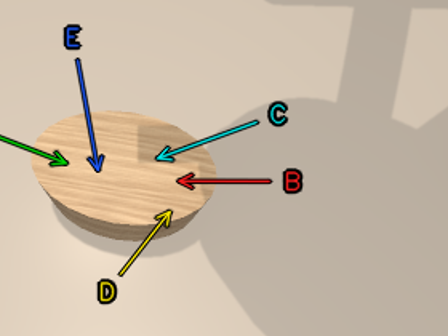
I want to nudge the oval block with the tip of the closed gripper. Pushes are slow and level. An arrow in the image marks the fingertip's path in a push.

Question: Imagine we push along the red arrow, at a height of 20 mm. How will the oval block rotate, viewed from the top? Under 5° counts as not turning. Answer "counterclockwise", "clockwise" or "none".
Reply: none
